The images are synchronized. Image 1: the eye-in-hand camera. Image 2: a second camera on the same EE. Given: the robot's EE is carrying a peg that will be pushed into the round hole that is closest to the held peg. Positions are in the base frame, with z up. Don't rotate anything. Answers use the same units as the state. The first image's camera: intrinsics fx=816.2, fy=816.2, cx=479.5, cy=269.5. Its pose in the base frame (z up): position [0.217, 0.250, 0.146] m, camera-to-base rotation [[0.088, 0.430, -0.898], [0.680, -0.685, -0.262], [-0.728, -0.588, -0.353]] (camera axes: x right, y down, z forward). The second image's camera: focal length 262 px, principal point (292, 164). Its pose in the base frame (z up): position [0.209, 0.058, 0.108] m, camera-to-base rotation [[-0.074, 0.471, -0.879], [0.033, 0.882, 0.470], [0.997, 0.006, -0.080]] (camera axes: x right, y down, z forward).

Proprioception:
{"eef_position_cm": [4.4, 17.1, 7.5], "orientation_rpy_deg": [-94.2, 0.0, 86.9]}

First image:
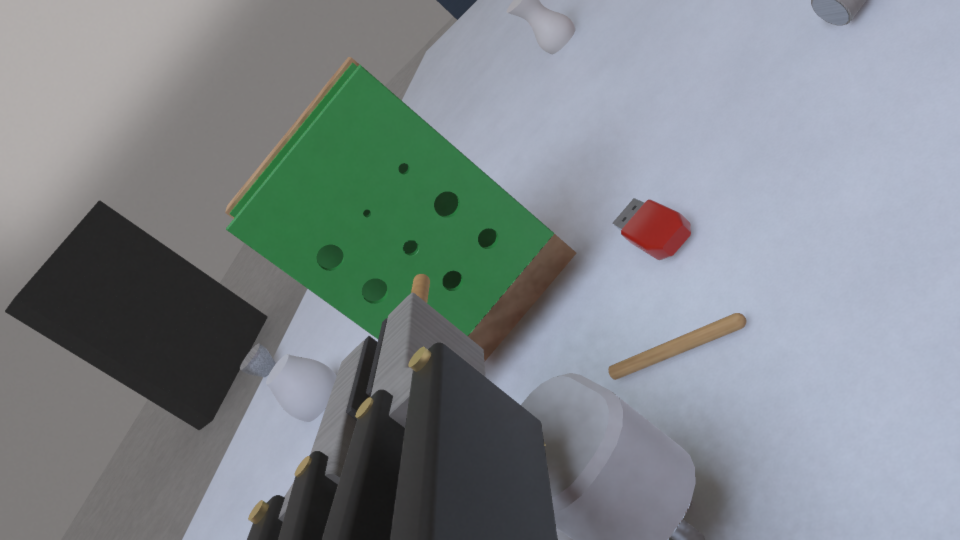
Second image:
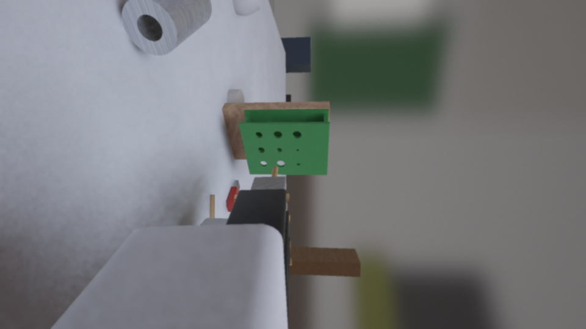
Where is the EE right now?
[4.4, 17.1, 7.5]
